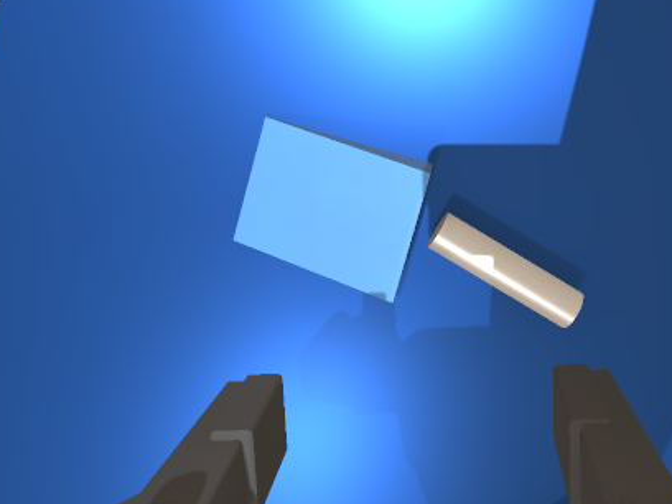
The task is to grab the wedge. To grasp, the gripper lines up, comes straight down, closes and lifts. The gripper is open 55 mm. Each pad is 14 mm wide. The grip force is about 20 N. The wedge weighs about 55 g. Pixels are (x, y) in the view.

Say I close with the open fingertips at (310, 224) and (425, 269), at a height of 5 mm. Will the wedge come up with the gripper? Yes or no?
No
